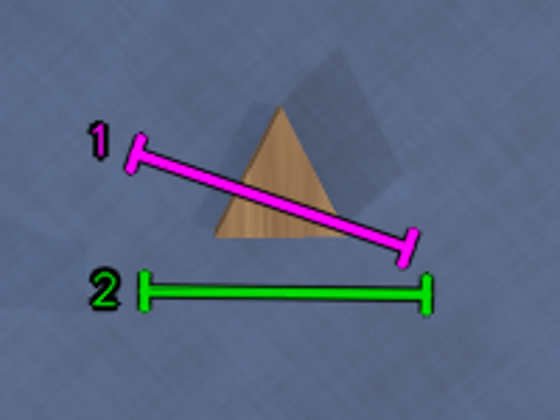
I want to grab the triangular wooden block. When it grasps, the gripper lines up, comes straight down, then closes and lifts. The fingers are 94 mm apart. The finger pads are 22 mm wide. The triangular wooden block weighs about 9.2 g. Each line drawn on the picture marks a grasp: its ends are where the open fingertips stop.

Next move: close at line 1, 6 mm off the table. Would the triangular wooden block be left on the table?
No
